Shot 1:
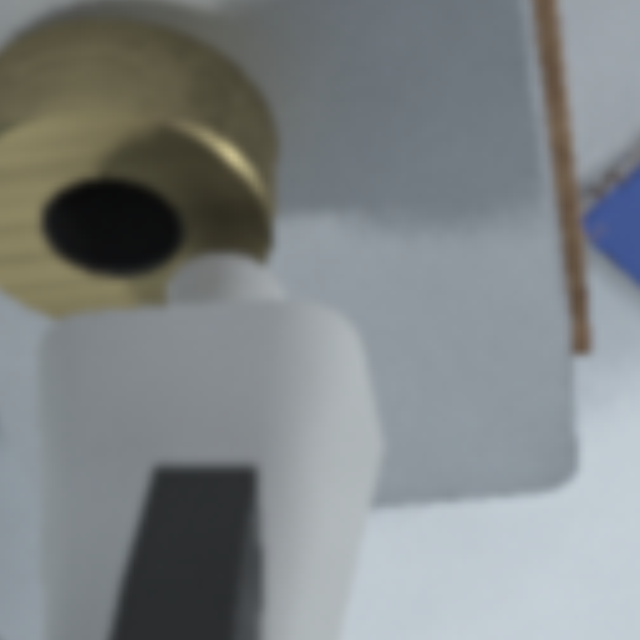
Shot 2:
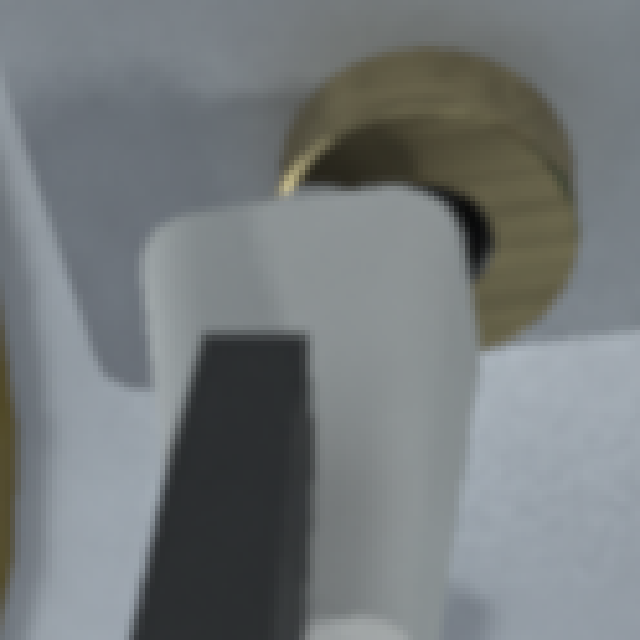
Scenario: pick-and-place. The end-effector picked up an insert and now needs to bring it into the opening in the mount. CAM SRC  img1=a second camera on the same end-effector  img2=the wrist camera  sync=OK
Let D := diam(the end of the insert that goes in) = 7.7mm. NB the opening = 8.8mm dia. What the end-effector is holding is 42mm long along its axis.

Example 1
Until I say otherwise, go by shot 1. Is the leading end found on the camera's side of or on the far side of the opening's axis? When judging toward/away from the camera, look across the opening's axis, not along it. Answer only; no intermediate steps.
Far side
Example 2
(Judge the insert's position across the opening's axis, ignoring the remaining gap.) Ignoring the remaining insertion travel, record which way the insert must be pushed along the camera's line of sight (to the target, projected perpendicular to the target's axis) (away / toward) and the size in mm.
Toward, 2 mm
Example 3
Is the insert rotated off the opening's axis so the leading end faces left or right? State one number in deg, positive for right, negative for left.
2
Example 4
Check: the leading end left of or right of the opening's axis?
Right
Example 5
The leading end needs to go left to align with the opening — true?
Yes
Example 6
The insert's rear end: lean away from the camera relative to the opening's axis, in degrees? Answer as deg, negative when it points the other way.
-1
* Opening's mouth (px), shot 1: (112, 229)
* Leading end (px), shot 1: (226, 292)
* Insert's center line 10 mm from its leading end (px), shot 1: (214, 408)
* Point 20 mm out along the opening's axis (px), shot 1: (88, 471)
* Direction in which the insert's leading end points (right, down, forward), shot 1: [0.03, -0.83, 0.56]
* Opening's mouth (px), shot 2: (426, 242)
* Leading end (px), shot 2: (316, 230)
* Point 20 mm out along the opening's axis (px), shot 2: (424, 425)
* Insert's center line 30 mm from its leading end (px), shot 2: (310, 535)
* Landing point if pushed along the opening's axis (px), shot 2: (318, 206)
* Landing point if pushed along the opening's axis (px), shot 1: (228, 260)
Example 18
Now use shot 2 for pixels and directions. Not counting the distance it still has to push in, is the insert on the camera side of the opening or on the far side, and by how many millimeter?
On the camera side, 3 mm.
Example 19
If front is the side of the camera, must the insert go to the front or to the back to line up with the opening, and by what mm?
To the back, 3 mm.
